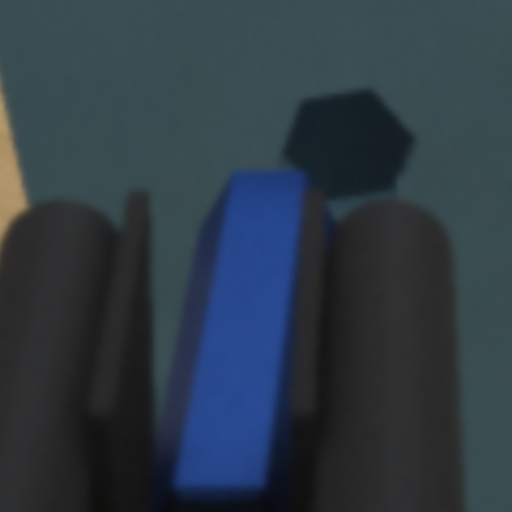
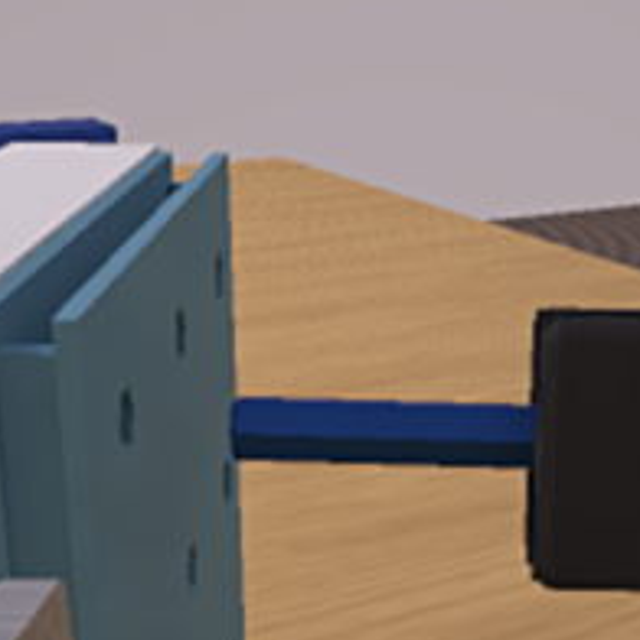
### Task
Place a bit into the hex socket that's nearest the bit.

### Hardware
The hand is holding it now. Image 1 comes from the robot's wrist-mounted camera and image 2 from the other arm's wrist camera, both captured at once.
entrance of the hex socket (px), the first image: [347, 152]
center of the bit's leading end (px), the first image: [271, 227]
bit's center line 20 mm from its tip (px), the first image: [244, 400]
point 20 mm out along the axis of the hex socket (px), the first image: [337, 305]
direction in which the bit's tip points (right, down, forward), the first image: [0.03, -0.41, 0.91]
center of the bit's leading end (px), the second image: [233, 428]
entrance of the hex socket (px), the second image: [126, 419]
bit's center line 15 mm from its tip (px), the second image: [400, 432]
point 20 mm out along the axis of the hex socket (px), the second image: [343, 425]
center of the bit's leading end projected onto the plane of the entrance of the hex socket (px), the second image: [119, 425]
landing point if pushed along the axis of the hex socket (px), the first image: [279, 152]
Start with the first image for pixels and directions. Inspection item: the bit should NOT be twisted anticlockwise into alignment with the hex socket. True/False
False
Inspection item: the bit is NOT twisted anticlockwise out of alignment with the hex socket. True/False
True
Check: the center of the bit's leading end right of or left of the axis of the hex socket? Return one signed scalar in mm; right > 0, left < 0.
-3.1
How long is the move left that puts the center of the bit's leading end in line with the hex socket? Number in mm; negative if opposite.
-3.1
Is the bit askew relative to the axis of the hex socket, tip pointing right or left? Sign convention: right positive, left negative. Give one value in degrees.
0.8
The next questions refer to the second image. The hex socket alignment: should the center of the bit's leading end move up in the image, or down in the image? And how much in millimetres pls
0.5 mm up
